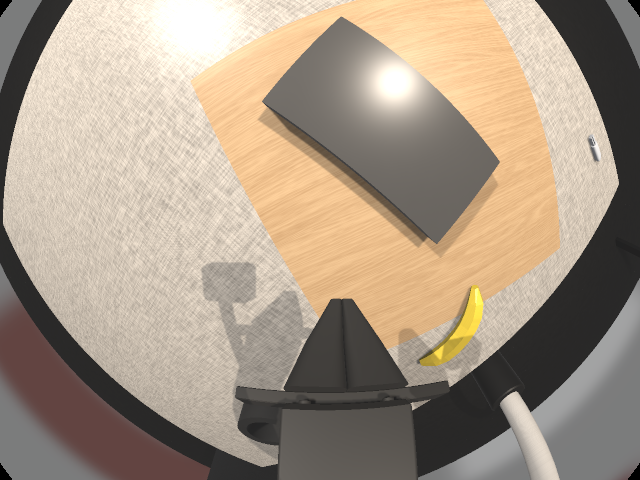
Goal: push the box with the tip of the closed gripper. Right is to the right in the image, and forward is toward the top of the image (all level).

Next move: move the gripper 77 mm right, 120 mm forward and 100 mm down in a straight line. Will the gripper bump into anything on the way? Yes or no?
Yes
